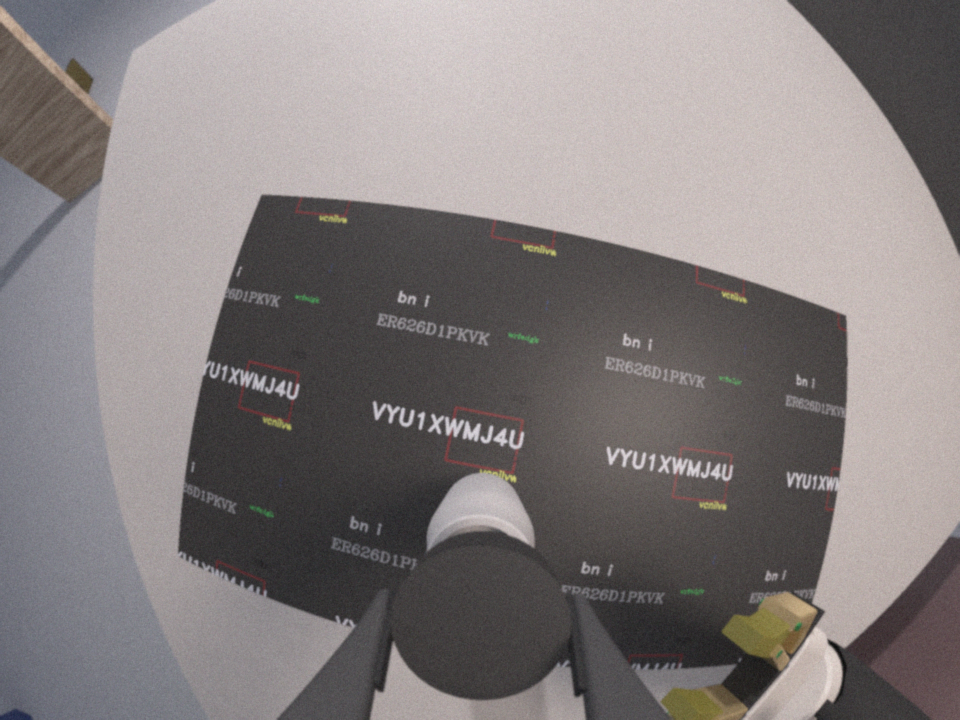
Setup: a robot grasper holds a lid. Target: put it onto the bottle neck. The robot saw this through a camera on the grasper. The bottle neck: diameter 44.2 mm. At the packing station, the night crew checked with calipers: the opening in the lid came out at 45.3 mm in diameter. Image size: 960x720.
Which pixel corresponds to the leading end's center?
(482, 602)

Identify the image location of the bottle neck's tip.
(479, 567)

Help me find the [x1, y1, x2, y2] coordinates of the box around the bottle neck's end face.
[426, 517, 532, 613]

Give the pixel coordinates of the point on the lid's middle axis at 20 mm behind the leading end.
(480, 628)

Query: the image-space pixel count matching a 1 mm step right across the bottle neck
2.5

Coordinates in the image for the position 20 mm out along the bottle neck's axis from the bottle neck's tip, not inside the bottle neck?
(478, 584)

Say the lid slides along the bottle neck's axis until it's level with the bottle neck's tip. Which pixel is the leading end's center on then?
(483, 567)

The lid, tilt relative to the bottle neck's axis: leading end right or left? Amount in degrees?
Right, 1.6°

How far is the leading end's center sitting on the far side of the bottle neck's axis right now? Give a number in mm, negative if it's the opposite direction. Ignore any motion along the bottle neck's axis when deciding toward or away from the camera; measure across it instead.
0

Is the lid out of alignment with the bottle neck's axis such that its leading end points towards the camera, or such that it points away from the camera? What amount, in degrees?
Away, 2.0°

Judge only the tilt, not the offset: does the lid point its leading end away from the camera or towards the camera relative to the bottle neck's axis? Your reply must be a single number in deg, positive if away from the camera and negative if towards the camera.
2.0

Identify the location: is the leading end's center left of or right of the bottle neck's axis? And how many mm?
Right, 2 mm

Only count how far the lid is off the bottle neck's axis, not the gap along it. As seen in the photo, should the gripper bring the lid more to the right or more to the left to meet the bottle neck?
It should bring it more to the left.
